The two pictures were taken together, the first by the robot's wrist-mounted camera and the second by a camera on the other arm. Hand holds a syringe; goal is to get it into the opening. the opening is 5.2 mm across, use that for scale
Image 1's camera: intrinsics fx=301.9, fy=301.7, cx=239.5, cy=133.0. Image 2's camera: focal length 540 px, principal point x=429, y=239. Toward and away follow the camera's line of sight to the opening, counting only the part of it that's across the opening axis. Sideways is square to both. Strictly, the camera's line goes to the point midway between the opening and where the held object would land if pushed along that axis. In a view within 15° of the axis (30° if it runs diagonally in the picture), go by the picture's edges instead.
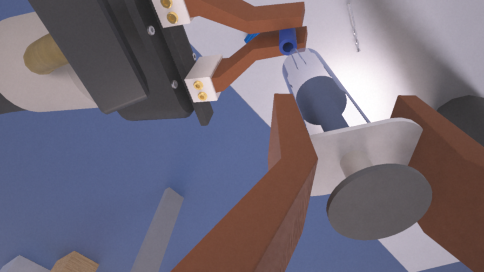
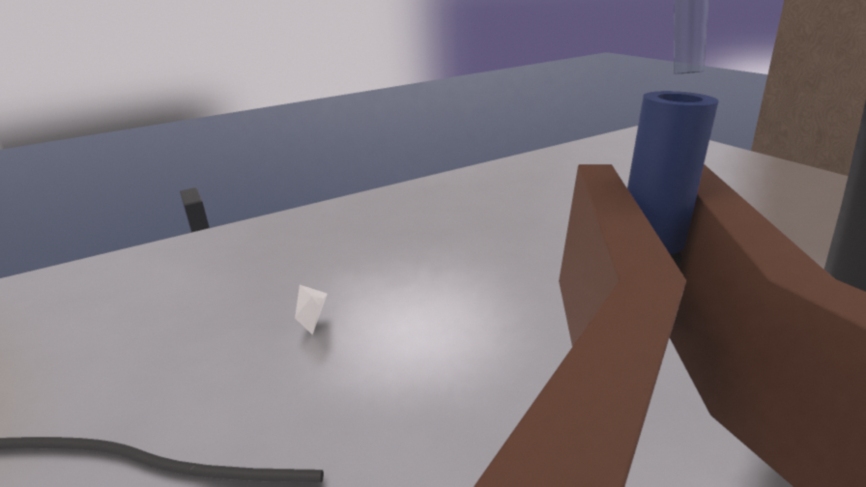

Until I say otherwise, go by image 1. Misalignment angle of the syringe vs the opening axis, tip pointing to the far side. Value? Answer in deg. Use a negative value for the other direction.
6.5

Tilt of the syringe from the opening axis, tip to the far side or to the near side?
far side

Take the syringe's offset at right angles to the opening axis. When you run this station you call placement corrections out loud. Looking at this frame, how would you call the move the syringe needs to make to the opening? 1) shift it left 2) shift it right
1

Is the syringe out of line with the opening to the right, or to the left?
right

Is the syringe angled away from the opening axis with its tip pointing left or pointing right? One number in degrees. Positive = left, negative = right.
8.5

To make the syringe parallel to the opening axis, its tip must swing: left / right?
right

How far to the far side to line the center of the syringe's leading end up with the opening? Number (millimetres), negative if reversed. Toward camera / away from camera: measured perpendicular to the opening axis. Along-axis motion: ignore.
-1

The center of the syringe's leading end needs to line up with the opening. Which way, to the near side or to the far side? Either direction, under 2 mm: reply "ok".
ok
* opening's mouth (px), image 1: x=288, y=47
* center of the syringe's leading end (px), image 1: x=293, y=51
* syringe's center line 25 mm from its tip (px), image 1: x=304, y=71
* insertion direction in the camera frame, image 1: [0.10, -0.65, 0.75]
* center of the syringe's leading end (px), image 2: x=688, y=72
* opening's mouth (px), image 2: x=680, y=97
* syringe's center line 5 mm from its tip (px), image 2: x=690, y=29
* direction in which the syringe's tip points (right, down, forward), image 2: [0.10, 0.95, 0.29]
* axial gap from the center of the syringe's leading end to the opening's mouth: 3 mm
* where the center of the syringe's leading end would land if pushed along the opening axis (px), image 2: x=684, y=93
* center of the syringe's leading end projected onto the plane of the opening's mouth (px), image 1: x=293, y=49
